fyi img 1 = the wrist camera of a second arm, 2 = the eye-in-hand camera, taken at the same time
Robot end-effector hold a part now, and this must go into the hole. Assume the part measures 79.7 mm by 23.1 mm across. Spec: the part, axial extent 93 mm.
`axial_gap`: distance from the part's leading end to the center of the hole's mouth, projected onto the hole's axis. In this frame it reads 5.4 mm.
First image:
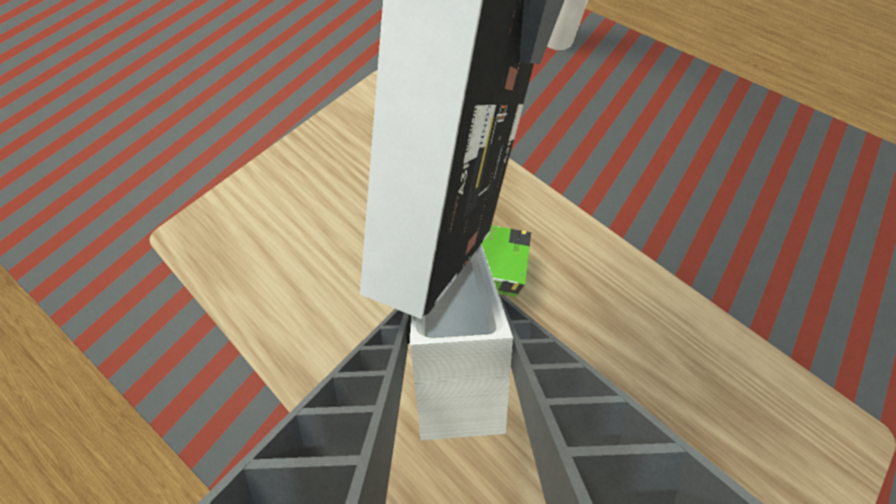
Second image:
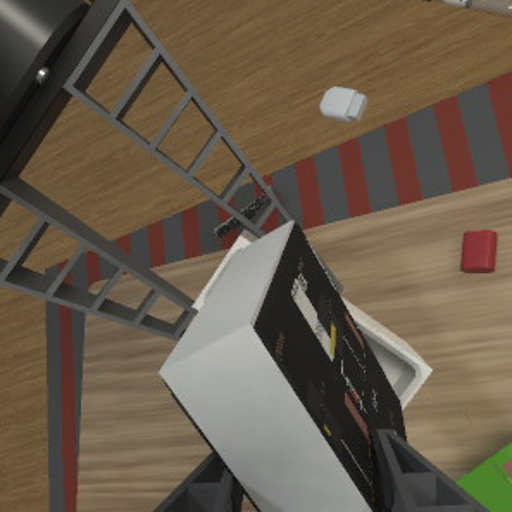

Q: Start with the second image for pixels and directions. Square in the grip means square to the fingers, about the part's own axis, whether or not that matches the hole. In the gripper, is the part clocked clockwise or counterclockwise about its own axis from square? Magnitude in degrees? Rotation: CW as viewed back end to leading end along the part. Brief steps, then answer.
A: Across its leading end, its midline runs from (297, 345) to (351, 317)
Square in the fingers, that would run from (293, 332) to (355, 331)
So it's rolled about 28° counterclockwise
Answer: 28 degrees counterclockwise
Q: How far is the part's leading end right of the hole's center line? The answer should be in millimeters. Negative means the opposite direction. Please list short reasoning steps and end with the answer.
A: Leading end at (324, 332), hole at (316, 339)
Gap along the axis ≈ 5.4 mm
Pushed straight in, it lands at (322, 328)
Its miss has a component of 6.7 px right
Scale that way ≈ 2.72 px/mm
Offset = 6.7 / 2.72 = 2.5 mm
Answer: 2.5
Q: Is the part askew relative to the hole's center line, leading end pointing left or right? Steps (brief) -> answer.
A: Leading end at (324, 332)
50 mm back along its center line: (317, 400)
If it were straight, that would be at (341, 371)
The difference has a component of 23.0 px left
At about 3.59 px/mm, that's 23.0 / 3.59 = 6.4 mm
Its back end leans asin(6.4 / 50) = 7° that way, so its leading end points right
Answer: right
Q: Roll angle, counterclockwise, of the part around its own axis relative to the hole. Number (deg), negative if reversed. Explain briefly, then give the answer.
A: Across its leading end, its midline runs from (297, 345) to (351, 317)
Matched to the hole, that would run from (306, 354) to (342, 308)
So it's rolled about 25° clockwise
Answer: -25
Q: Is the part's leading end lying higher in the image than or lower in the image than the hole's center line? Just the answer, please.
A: higher
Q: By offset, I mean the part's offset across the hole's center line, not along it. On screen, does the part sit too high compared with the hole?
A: Yes
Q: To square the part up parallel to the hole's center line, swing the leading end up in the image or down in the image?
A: down
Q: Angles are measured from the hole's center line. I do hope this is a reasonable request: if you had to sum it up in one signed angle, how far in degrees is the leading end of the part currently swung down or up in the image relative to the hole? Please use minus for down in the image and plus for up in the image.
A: +10°
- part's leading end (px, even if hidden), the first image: (439, 255)
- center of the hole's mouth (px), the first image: (451, 266)
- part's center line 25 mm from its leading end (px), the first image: (450, 196)
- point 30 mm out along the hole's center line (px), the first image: (449, 196)
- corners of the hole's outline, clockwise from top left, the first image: (422, 228), (468, 225), (499, 329), (421, 334)
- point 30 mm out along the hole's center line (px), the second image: (323, 361)
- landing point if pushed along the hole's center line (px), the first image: (439, 267)
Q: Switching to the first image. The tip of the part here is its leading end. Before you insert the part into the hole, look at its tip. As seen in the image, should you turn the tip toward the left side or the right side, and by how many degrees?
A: The right side, 12 degrees
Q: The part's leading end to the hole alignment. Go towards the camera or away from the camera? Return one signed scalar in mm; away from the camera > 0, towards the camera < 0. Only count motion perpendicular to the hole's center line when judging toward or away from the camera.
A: 0.5
